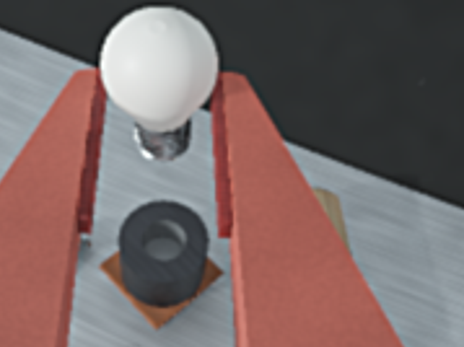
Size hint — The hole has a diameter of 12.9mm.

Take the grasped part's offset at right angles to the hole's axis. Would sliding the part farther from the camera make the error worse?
No
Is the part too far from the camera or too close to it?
Too close to the camera, by 8 mm.
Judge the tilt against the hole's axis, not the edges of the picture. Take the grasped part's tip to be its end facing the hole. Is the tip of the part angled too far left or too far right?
Too far right
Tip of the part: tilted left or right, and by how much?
Right by 3.1°
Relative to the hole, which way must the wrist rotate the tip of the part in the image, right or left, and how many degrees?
Left, 3.1 degrees
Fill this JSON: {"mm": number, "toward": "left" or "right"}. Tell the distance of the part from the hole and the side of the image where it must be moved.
{"mm": 1, "toward": "right"}
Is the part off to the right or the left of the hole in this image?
The left
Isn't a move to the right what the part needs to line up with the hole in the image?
Yes
